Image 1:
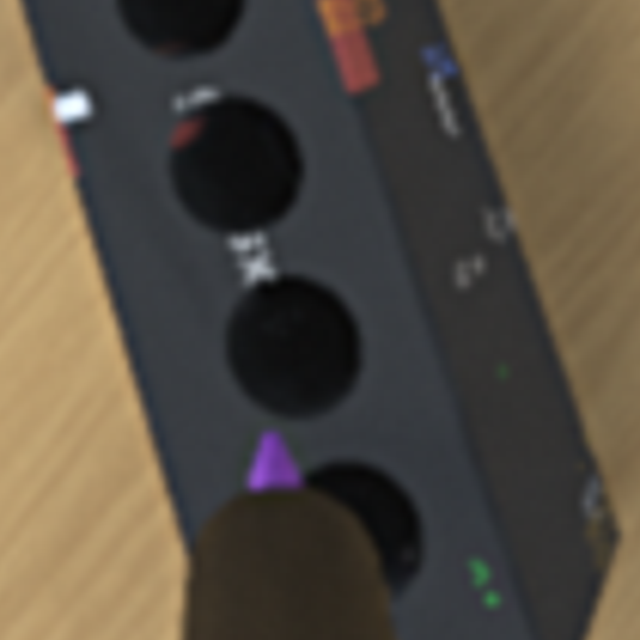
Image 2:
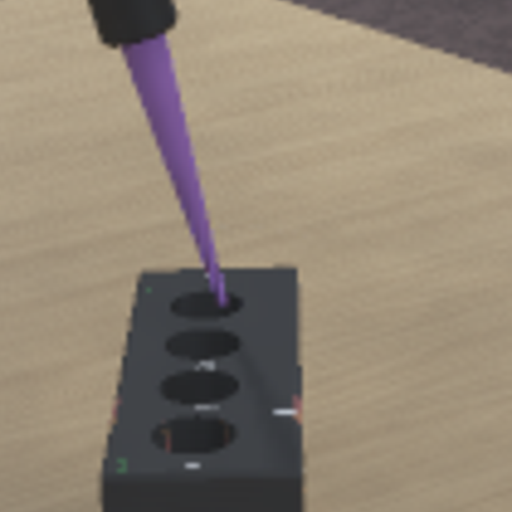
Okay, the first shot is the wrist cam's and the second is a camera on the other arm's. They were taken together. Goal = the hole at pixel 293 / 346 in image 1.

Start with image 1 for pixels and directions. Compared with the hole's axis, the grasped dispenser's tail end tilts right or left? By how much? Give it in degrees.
right, 14°

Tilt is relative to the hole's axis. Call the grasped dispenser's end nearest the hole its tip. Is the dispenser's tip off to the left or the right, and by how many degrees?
The left, 14°

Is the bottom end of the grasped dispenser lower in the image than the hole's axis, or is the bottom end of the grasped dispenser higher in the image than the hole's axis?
lower

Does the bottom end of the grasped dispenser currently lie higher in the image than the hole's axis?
no

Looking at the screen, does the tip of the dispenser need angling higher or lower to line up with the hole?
Higher

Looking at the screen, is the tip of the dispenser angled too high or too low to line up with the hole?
Too low

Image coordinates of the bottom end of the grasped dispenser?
[272, 441]

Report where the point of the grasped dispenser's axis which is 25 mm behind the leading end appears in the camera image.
[277, 510]

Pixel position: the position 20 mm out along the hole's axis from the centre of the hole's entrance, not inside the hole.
[236, 393]

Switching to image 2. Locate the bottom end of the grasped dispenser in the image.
[222, 303]

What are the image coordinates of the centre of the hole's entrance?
[203, 343]

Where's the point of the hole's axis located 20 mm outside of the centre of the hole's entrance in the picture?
[197, 224]

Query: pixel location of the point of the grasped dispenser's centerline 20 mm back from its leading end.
[187, 187]

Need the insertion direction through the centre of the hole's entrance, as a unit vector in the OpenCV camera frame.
[0.06, 0.94, 0.35]

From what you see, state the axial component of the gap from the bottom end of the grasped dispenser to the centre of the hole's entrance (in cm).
0.41 cm

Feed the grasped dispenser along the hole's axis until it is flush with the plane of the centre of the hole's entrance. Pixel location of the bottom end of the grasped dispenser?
[223, 327]

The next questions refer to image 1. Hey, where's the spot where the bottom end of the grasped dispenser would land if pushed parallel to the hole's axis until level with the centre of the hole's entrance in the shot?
[283, 431]
